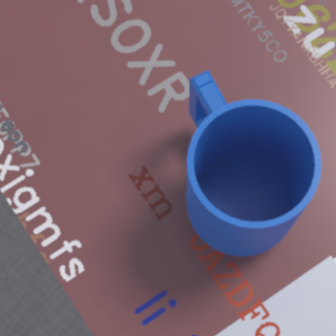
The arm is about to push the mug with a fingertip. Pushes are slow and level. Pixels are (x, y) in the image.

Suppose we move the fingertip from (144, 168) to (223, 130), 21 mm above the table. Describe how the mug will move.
It slides, and turns clockwise by about 20° (seen from above).
